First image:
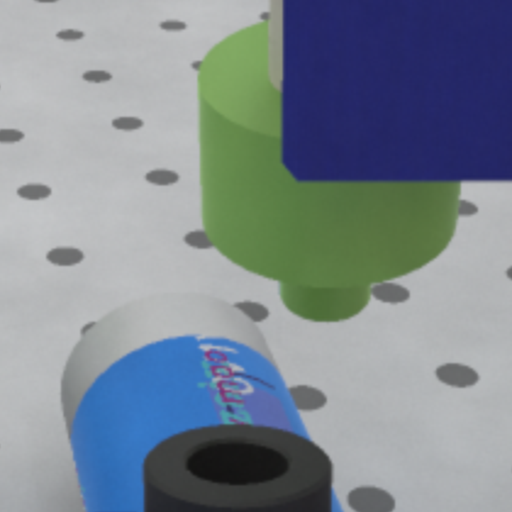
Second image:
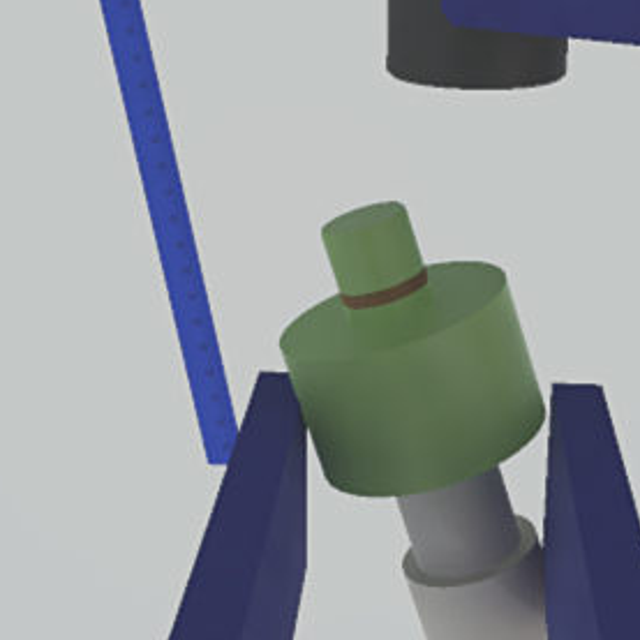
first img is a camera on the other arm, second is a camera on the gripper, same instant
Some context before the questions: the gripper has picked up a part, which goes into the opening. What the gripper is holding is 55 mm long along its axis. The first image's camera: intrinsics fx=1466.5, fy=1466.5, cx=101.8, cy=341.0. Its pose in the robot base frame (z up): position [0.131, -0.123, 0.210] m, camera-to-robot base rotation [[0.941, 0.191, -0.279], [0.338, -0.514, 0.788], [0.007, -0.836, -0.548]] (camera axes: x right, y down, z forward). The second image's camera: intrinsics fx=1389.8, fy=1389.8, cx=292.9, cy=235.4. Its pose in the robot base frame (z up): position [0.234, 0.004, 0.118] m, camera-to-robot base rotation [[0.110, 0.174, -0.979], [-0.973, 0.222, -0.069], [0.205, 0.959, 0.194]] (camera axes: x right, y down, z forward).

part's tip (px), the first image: (325, 295)
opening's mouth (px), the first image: (237, 460)
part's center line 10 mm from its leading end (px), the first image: (328, 202)
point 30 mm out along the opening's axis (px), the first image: (237, 117)
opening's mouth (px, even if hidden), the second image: (475, 74)
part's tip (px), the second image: (361, 217)
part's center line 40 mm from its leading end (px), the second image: (485, 601)
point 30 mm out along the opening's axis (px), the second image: (464, 379)
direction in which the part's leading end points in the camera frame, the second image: [-0.31, -0.92, -0.24]
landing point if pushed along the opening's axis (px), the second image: (363, 87)
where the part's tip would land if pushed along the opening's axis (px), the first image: (322, 416)
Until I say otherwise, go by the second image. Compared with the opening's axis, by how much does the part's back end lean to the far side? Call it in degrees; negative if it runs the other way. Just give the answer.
0
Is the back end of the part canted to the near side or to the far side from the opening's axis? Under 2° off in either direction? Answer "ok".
ok
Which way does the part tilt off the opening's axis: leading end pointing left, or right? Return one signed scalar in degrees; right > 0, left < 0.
-18
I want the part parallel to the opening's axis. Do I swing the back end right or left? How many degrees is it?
left, 18°
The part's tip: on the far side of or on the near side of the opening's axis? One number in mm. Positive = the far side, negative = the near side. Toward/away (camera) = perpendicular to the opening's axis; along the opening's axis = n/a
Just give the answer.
-7.3
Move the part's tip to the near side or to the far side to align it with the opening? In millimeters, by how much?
far side, 7.3 mm
